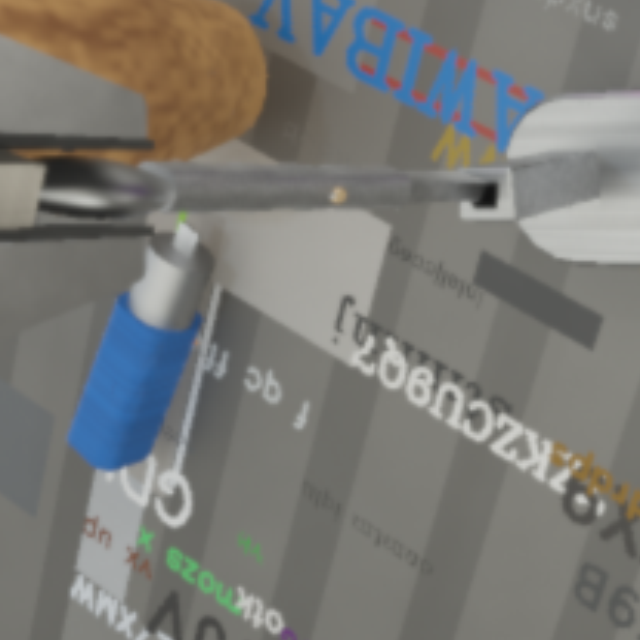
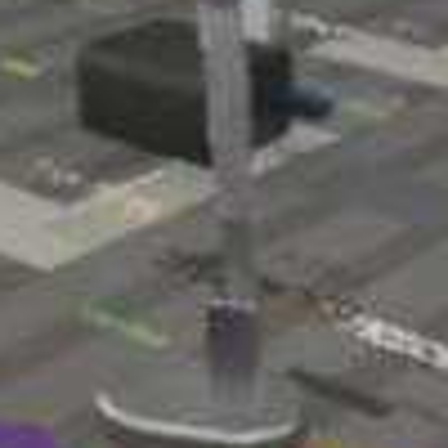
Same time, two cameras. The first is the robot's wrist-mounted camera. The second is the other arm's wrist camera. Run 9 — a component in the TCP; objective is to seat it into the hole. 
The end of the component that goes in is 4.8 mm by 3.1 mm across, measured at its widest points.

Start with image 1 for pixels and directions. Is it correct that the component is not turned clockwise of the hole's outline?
No

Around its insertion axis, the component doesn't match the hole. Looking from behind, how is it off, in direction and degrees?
Clockwise by 17°

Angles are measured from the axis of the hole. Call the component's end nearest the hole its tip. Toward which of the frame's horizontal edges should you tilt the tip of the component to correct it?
Toward the top edge

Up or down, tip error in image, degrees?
Down 8°

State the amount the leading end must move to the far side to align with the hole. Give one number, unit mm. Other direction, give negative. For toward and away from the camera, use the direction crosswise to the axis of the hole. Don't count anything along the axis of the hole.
-1.4

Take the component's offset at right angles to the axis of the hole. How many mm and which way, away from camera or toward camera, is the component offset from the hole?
1.4 mm away from the camera.

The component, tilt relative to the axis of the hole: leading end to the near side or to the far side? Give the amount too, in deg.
far side, 4 degrees
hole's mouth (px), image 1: [483, 195]
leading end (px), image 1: [470, 187]
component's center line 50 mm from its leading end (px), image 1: [131, 187]
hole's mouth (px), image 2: [235, 294]
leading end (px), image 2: [243, 296]
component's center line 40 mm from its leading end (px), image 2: [224, 56]
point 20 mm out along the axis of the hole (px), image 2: [236, 175]
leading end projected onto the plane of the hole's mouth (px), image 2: [243, 298]
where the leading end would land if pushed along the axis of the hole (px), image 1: [472, 186]

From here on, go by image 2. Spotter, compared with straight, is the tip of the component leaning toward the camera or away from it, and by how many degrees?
Away from the camera, 7°

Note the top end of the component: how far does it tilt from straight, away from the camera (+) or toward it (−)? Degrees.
-7°
